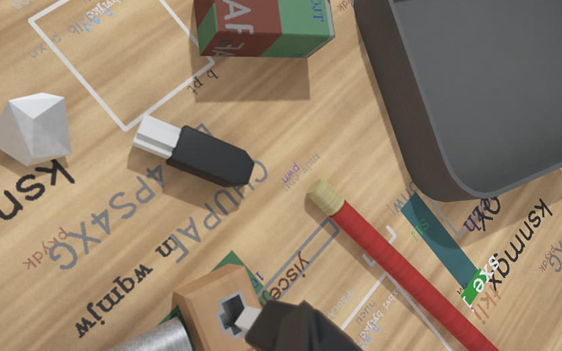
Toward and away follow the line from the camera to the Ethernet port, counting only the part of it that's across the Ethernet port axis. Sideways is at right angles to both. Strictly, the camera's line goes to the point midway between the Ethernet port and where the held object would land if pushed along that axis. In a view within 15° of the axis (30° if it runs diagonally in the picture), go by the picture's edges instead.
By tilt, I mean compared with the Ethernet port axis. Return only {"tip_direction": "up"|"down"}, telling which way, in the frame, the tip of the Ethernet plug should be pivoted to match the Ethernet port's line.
{"tip_direction": "up"}
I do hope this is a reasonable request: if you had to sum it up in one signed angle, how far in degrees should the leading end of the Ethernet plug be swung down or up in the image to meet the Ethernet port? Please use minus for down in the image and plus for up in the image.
+2°
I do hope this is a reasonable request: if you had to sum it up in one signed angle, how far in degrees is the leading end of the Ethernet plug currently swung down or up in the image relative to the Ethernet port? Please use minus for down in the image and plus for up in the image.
-2°
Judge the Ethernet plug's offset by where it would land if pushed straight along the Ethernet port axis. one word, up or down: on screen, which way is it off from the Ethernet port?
down
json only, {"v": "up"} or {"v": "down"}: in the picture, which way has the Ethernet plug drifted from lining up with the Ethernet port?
{"v": "down"}
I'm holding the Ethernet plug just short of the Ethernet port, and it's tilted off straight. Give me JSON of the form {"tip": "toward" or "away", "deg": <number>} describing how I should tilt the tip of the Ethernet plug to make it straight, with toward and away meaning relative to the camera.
{"tip": "away", "deg": 2}
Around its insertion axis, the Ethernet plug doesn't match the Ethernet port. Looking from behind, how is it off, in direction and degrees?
Counter-clockwise by 28°
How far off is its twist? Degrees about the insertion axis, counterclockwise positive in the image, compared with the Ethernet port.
+28
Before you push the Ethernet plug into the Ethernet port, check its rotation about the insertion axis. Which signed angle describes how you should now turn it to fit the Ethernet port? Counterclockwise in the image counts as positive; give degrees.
-28°
